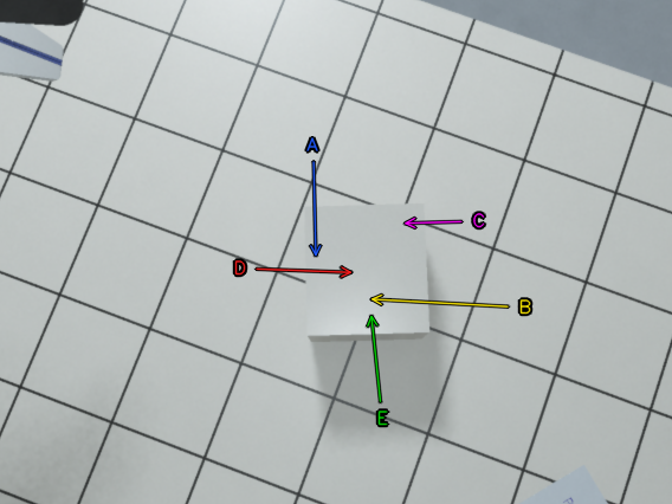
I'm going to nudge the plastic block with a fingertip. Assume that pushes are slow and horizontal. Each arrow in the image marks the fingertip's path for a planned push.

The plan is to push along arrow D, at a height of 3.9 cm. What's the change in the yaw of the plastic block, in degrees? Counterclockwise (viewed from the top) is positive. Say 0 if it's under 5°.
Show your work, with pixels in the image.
The push goes from (256, 268) to (350, 272).
In the image, it goes mostly right.
The center of mass is at (365, 275).
The push's line passes through the center of mass.
Pushing right, through the center of mass, slides it with almost no turn.
Answer: 0
